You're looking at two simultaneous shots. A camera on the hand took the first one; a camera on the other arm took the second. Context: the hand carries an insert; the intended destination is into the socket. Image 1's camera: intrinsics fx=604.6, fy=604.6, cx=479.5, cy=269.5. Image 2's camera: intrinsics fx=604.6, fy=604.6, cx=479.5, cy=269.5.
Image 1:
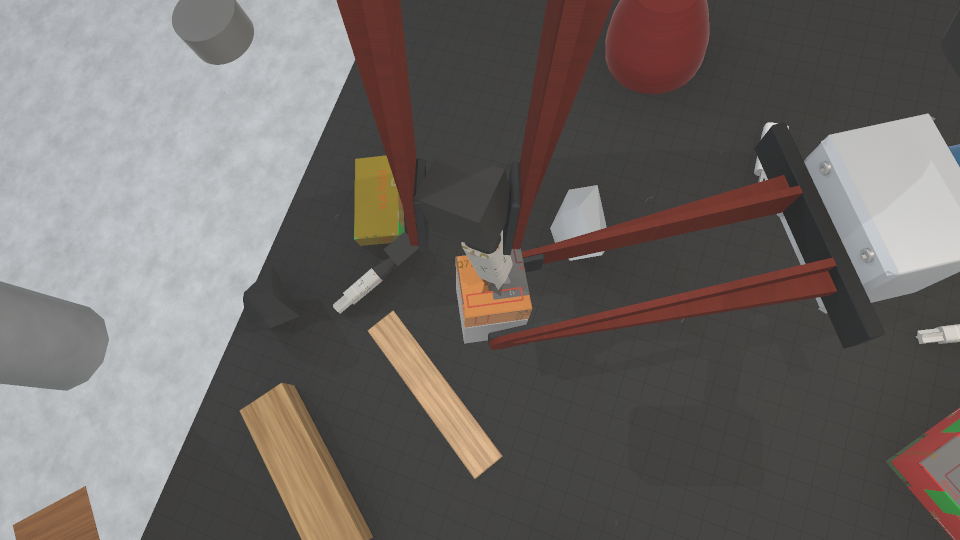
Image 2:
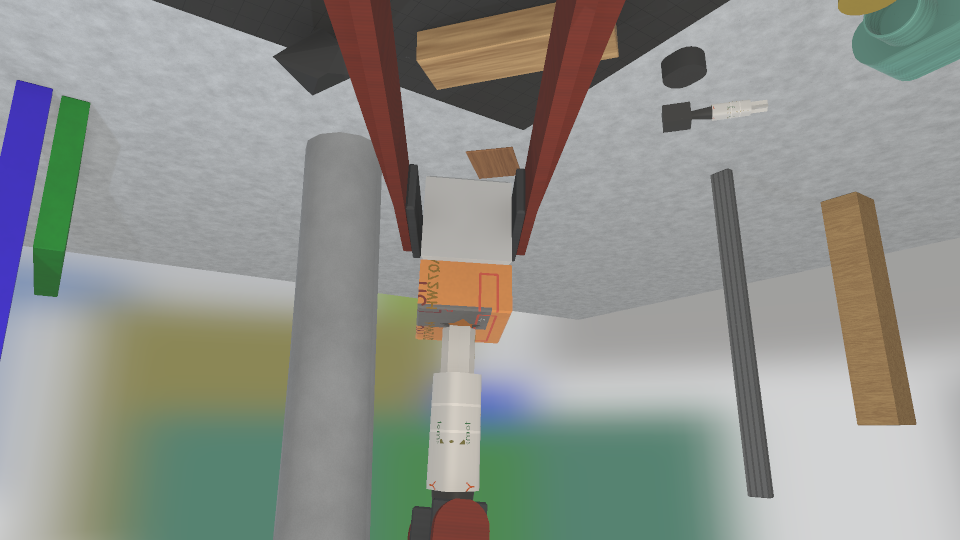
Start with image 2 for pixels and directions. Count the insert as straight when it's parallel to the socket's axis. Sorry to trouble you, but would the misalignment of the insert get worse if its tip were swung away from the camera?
No
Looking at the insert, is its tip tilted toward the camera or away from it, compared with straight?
toward
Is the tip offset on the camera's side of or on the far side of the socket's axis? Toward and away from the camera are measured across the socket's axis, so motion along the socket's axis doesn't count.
Camera's side
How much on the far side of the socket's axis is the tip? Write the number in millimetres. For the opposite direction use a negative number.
-2.0
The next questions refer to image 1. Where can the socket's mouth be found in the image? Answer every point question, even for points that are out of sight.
(493, 282)
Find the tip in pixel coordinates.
(499, 278)
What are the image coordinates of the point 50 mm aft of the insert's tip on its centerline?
(473, 217)
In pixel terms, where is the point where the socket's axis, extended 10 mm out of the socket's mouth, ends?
(495, 271)
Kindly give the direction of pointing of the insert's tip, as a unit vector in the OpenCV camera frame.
[0.16, 0.31, 0.94]
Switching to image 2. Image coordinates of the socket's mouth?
(460, 327)
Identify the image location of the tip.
(459, 327)
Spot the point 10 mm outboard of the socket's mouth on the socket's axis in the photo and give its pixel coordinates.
(459, 368)
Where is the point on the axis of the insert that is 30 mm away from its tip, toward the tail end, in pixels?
(453, 462)
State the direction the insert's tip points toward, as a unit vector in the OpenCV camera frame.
[0.03, -0.97, 0.26]
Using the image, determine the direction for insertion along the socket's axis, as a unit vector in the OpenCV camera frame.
[0.02, -0.90, 0.43]
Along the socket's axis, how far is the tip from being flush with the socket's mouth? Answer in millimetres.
0.9 mm
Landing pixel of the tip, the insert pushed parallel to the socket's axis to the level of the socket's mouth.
(459, 324)
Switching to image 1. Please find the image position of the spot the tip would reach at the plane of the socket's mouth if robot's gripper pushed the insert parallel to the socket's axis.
(499, 279)
